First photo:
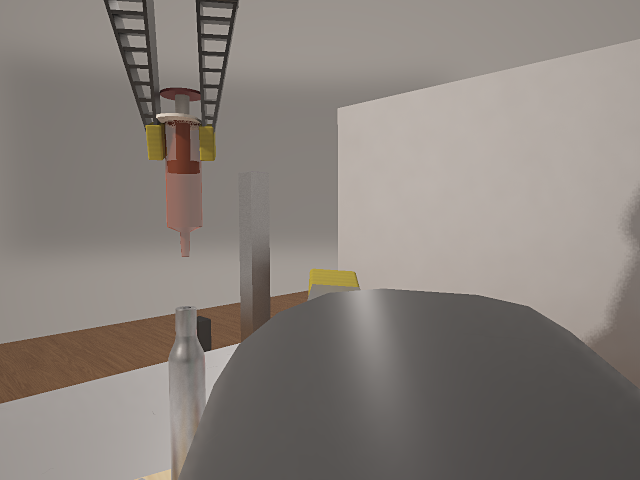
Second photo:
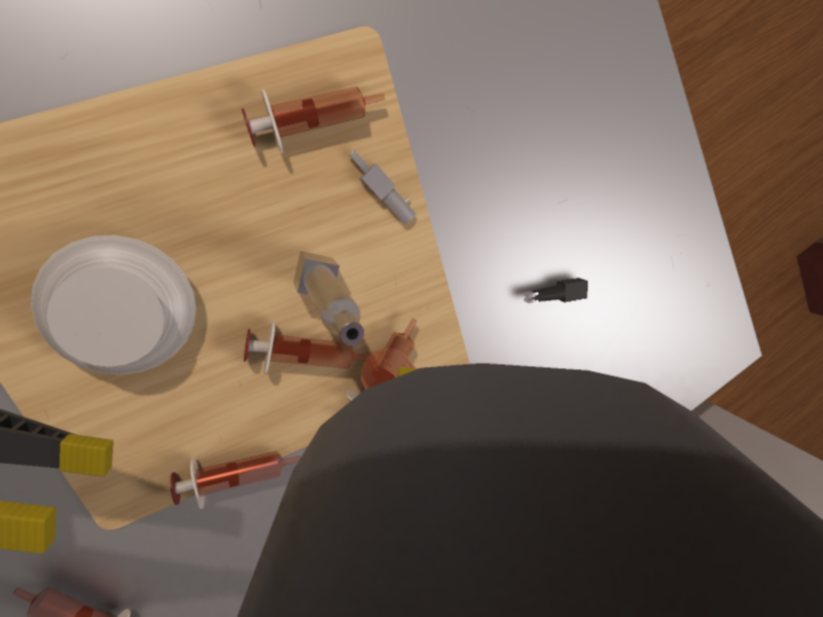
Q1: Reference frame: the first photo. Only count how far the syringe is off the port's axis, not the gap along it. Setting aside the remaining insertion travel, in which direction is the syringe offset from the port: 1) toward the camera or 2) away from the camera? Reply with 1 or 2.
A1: 2
